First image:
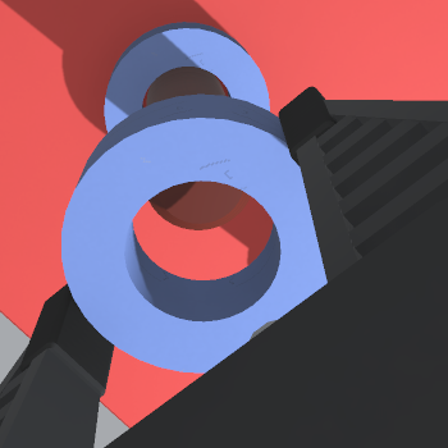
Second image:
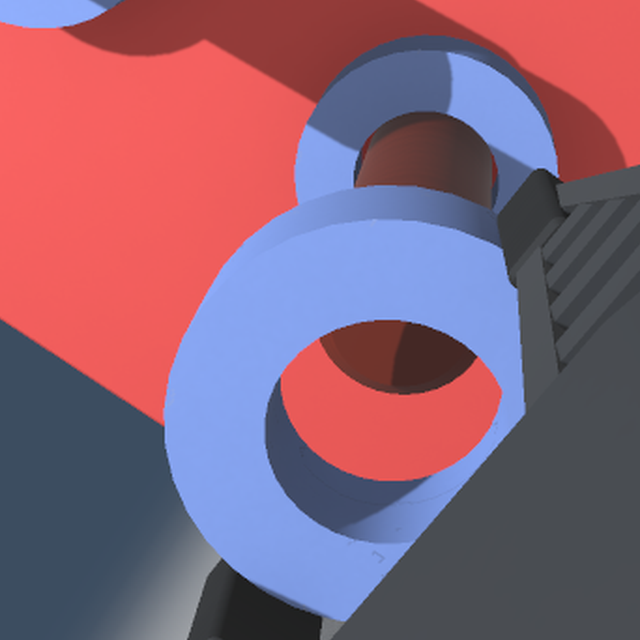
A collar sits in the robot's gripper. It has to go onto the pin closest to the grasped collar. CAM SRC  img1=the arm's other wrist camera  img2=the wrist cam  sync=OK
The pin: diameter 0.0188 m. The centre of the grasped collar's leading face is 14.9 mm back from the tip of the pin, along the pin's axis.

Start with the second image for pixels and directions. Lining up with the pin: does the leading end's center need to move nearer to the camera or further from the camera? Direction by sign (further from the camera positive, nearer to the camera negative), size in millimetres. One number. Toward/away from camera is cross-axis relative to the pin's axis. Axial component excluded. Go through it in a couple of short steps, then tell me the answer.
The second image: leading end at [391, 381], pin at [400, 323]
The first image: leading end at [202, 217], pin at [200, 182]
Let g be the gap along the axis, d the offset away from the second image's camera, and s the offset to the right in the second image
s ≈ 0.2 mm
In the second image it looks 5.5 mm out along the axis: 0.41 g + 0.91 d = 5.5
In the first image it looks 5.2 mm out along the axis: 0.32 g - 0.81 d - 0.49 s = 5.2
Solving: g = 14.9 mm, d = -0.7 mm
Answer: 0.7
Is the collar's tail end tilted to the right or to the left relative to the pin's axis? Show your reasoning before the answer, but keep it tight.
Leading end at [391, 381]
10 mm back along its center line: [388, 427]
If it were straight, that would be at [382, 433]
The difference has a component of 4.9 px to the right
At about 11.68 px/mm, that's 4.9 / 11.68 = 0.4 mm
Its tail end leans asin(0.4 / 10) = 2° that way, so its leading end points to the left
Answer: right
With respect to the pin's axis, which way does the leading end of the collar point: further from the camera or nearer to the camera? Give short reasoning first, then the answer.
If it were straight, the collar would be seen about 27° from end-on
It's seen about 23° from end-on
Its tail end leans 27 - 23 = 4° nearer to the camera, so its leading end points further from the camera
Answer: further
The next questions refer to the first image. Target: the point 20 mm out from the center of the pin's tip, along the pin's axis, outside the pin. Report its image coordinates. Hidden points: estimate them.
[208, 227]
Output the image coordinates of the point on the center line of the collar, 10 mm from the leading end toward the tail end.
[202, 248]
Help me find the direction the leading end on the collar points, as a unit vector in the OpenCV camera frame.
[0.00, -0.35, 0.94]
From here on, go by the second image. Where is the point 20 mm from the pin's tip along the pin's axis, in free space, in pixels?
[383, 412]
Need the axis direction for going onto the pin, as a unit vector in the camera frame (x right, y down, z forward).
[0.06, -0.40, 0.91]
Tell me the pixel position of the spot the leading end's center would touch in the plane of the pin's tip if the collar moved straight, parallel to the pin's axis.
[402, 318]
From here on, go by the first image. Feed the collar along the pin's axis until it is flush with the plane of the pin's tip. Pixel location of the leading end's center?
[197, 185]
